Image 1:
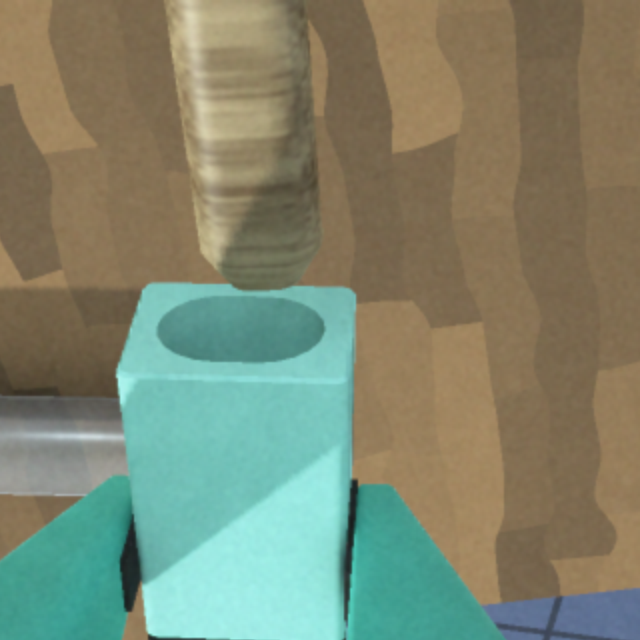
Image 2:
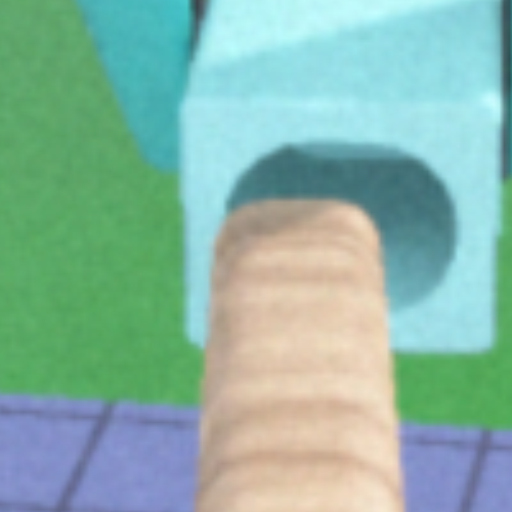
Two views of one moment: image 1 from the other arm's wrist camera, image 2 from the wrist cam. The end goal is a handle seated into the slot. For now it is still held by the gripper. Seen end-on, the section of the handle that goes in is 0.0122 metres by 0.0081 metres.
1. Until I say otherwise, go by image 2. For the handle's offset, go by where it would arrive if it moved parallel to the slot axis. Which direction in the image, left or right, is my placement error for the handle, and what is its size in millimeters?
Left, 3.1 mm
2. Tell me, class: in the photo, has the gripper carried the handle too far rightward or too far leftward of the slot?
It has carried it too far leftward.
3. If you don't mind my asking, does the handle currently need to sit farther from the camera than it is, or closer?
farther
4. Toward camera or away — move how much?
1.4 mm away from the camera.
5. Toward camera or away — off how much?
1.4 mm toward the camera.
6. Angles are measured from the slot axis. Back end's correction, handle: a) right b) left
b
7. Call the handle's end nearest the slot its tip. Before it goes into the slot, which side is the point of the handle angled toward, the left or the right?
It's angled toward the left.
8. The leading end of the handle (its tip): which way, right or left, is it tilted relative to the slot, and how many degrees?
Left, 3°
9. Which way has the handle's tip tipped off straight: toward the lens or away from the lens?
Away from the lens, by 6°.
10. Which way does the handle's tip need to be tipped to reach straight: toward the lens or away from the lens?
Toward the lens, by 6°.
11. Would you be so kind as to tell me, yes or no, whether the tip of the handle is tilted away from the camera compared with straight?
Yes
